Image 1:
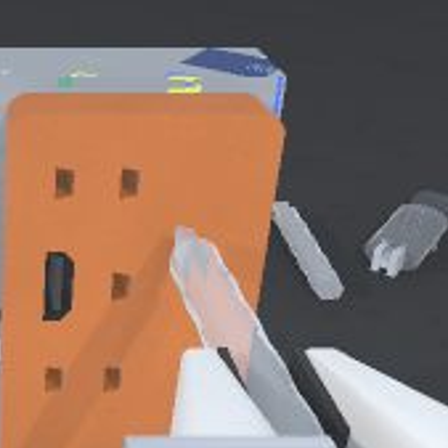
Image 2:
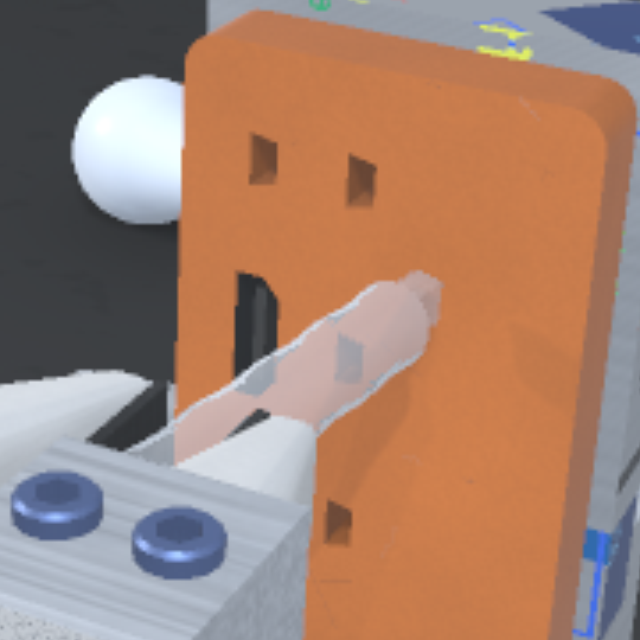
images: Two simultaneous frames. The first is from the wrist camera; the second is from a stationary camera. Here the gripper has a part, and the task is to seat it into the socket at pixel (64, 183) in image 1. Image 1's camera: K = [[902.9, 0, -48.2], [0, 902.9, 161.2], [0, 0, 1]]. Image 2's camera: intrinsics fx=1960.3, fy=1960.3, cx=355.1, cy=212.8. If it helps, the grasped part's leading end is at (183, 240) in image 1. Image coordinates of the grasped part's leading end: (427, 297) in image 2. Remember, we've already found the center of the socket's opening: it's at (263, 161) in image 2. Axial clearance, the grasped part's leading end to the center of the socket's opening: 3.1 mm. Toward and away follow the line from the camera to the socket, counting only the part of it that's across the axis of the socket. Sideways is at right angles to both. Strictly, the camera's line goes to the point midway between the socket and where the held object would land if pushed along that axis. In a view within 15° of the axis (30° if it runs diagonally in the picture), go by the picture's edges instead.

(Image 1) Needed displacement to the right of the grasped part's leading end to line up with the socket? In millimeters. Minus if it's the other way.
-15.5
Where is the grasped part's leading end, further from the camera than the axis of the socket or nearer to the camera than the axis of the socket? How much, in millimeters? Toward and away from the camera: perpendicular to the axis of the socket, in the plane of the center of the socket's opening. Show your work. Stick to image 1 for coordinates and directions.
Image 1: tip at (183, 240), socket at (64, 183)
Image 2: tip at (427, 297), socket at (263, 161)
Let g be the gap along the axis, d the offset away from image 1's camera, and s the offset to the right in image 1
s ≈ 15.5 mm
In image 1 it looks 14.7 mm out along the axis: 0.44 g + 0.89 d - 0.1 s = 14.7
In image 2 it looks 21.1 mm across the axis (down is positive): 0.93 d + 0.36 s = 21.1
Solving: g = 3.2 mm, d = 16.7 mm
Final answer: 16.7 mm further
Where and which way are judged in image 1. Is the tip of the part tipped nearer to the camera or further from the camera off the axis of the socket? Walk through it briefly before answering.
If it were straight, the part would be seen about 32° from end-on
It's seen about 26° from end-on
Its tail end leans 32 - 26 = 6° nearer to the camera, so its tip points further from the camera
Final answer: further
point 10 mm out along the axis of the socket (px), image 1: (71, 209)
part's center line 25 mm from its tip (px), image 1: (218, 308)
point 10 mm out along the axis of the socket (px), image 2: (219, 193)
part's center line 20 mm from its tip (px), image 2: (343, 359)
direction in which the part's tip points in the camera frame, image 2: [0.43, -0.25, 0.87]
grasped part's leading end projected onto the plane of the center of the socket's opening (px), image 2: (439, 286)
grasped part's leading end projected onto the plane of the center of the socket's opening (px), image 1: (178, 231)
